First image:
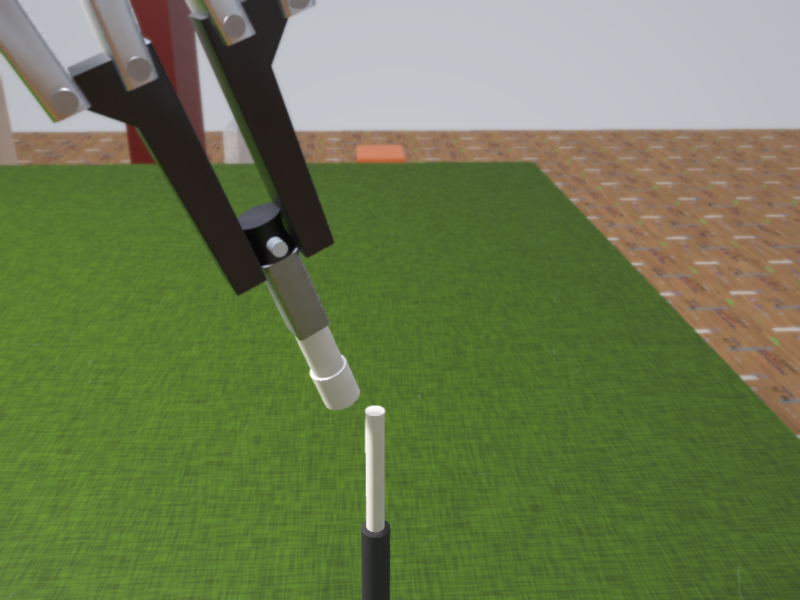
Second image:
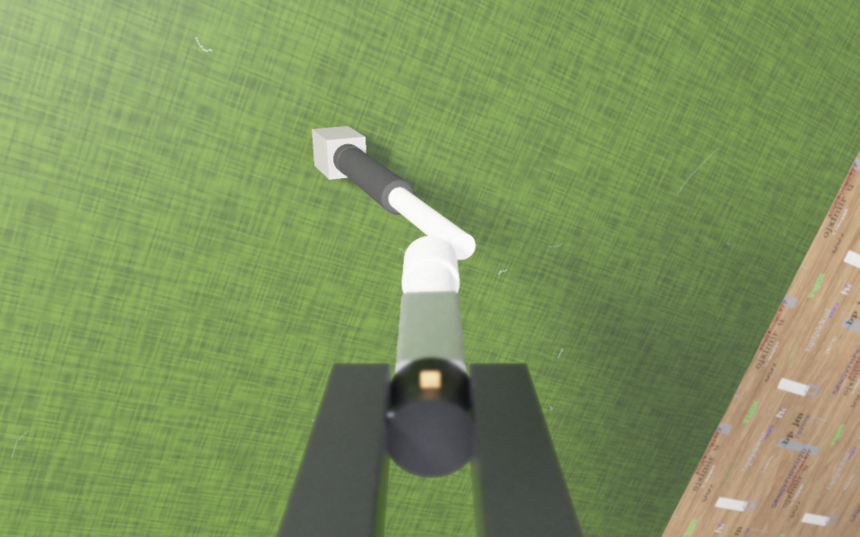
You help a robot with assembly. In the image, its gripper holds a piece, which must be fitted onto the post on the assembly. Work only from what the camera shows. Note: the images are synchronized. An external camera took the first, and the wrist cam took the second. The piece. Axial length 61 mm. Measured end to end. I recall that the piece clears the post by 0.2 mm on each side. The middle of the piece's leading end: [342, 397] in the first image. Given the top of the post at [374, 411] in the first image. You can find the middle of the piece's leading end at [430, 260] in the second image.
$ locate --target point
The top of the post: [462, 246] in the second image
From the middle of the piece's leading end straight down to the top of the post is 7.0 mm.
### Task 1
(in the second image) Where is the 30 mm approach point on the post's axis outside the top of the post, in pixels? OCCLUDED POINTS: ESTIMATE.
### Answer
[528, 297]
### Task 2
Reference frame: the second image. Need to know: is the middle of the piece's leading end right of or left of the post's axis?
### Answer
Left
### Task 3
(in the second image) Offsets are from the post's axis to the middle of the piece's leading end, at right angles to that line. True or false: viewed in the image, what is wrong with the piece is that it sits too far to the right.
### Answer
False
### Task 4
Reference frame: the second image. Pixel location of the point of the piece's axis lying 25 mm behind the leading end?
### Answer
[430, 314]
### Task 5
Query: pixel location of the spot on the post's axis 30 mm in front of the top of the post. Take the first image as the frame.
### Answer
[374, 318]
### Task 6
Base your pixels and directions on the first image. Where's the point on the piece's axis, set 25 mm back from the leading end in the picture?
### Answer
[311, 330]
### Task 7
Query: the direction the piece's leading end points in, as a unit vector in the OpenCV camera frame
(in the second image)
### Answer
[0.00, -0.37, 0.93]
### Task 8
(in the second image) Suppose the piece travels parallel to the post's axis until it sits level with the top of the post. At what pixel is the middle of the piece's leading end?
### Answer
[418, 250]
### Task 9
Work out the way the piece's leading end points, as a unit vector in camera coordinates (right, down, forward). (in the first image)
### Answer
[0.29, 0.78, 0.55]
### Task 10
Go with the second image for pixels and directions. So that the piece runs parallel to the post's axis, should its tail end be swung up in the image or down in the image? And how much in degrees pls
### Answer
2° up
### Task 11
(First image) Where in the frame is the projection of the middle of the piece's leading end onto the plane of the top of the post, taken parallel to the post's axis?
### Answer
[343, 418]
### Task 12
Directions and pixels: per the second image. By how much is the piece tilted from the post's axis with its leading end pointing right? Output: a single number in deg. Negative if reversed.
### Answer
21
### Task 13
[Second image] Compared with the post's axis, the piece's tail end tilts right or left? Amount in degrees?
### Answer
21° left
